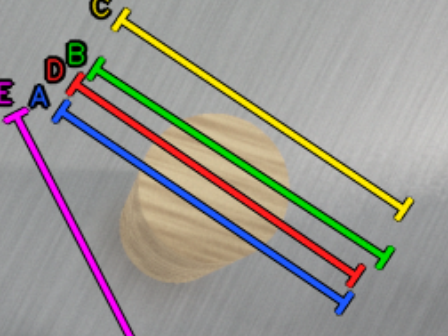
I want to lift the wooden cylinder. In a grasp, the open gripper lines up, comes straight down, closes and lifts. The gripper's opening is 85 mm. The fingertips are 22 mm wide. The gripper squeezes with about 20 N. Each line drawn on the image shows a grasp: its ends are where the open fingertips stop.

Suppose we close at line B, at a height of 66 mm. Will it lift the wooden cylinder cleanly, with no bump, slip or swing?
Yes
